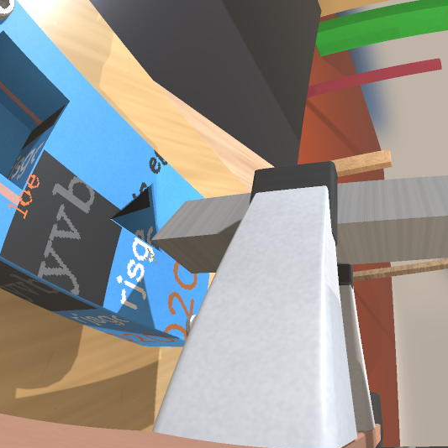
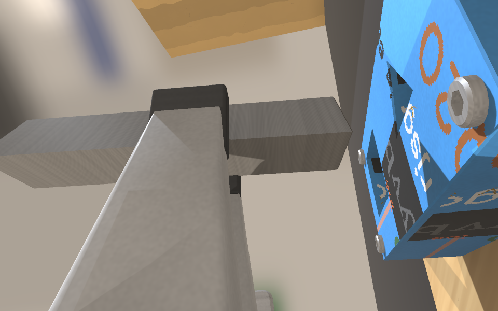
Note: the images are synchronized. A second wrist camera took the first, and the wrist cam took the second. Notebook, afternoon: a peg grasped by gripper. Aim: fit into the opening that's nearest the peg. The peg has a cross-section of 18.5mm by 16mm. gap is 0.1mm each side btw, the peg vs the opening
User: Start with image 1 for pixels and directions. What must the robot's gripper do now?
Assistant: Tilt the peg's back end 6° toward the top of the picture and 7° to the near side, pivoting on its tip. Shift the peg 7.0 mm toward the top of the picture and 4.2 mm to the far side. Then push it straight in.
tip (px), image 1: (175, 238)
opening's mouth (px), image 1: (142, 218)
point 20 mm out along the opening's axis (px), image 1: (197, 203)
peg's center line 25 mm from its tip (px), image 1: (271, 229)
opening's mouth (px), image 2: (397, 97)
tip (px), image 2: (341, 132)
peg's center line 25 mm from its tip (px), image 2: (236, 140)
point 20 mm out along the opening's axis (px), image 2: (313, 110)
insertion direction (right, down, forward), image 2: [0.97, -0.13, -0.20]
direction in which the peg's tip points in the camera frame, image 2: [1.00, -0.07, -0.06]
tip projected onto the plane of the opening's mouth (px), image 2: (406, 123)
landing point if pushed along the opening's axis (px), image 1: (137, 246)

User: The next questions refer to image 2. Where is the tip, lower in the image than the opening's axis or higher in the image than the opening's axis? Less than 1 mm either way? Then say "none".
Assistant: lower

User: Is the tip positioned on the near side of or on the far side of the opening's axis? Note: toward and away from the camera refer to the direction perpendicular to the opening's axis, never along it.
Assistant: near side

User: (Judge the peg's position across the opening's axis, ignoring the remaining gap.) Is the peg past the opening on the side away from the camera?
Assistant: No
